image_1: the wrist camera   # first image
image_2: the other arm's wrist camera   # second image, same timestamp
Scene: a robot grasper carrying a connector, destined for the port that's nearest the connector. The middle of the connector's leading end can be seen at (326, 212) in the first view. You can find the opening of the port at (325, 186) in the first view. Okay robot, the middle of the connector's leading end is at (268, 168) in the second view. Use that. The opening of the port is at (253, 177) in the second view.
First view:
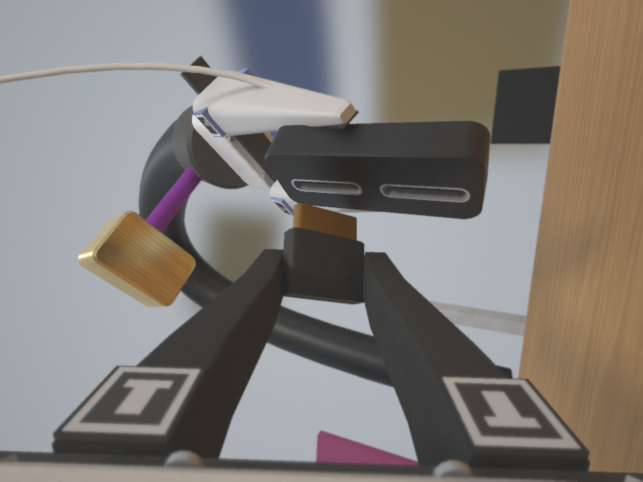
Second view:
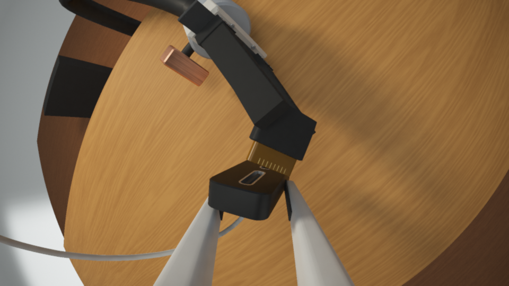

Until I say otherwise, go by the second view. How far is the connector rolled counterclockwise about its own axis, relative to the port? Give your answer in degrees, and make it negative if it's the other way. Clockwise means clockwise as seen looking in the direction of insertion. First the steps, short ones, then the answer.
Across its leading end, its midline runs from (246, 159) to (288, 176)
Matched to the port, that would run from (263, 167) to (272, 168)
So it's rolled about 52° clockwise
=> -52
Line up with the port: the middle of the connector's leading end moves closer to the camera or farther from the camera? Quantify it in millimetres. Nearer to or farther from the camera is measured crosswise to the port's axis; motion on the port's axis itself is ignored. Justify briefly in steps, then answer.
The second view: leading end at (268, 168), port at (253, 177)
The first view: leading end at (326, 212), port at (325, 186)
Let g be the gap along the axis, d the offset away from the second view's camera, and s the offset to the right in the second view
s ≈ 8.6 mm
In the second view it looks 6.4 mm out along the axis: 0.96 g + 0.29 d - 0.01 s = 6.4
In the first view it looks 4.7 mm across the axis (right is positive): 0.7 d + 0.72 s = 4.7
Solving: g = 7.4 mm, d = -2.1 mm
=> 2.1 mm farther
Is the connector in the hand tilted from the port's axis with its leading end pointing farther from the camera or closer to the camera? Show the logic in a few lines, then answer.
If it were straight, the connector would be seen about 76° from end-on
It's seen about 87° from end-on
Its back end leans 87 - 76 = 11° farther from the camera, so its leading end points closer to the camera
=> Closer
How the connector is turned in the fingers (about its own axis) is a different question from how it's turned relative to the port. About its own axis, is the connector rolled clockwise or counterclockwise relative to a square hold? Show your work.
Across its leading end, its midline runs from (246, 159) to (288, 176)
Square in the fingers, that would run from (254, 163) to (280, 172)
So it's rolled about 30° clockwise
=> Clockwise
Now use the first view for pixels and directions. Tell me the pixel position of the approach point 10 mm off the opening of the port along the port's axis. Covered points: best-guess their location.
(318, 205)
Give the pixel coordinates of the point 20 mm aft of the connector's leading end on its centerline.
(325, 255)
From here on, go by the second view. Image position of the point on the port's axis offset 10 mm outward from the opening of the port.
(255, 161)
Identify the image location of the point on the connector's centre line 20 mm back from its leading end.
(281, 138)
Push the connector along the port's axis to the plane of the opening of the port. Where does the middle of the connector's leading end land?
(267, 179)
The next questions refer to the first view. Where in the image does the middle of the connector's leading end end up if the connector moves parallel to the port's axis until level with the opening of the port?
(331, 198)
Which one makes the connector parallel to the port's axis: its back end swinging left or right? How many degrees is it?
18° left
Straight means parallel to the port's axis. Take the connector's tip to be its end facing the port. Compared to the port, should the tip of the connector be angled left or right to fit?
Right.
